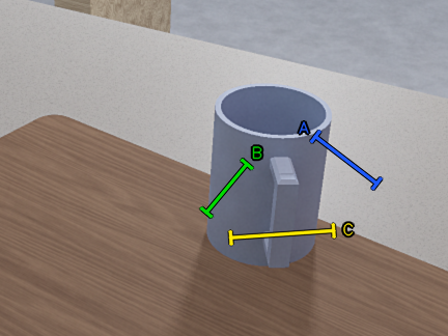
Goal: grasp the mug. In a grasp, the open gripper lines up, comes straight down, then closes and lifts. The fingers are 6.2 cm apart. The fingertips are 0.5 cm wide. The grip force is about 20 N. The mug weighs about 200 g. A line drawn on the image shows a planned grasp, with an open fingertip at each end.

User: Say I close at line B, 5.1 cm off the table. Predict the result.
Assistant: It's held firmly, and lifts cleanly.
